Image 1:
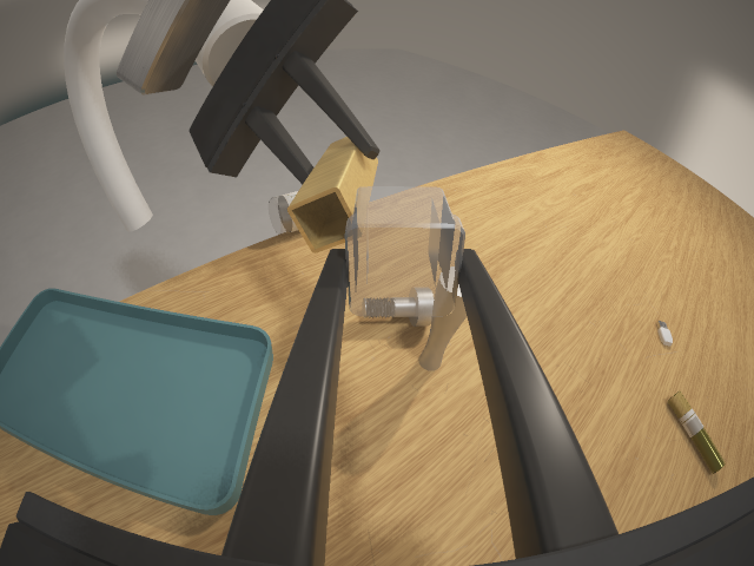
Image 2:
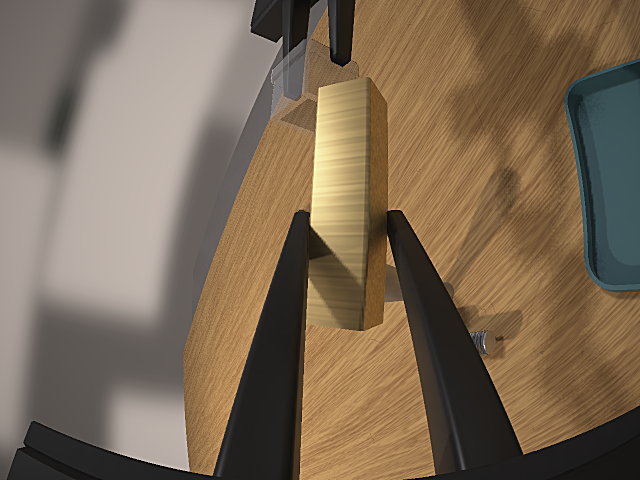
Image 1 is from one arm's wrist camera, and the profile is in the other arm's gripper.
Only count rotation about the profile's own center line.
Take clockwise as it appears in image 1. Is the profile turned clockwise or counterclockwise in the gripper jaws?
clockwise
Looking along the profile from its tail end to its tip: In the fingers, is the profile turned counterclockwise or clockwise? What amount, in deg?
27° counterclockwise
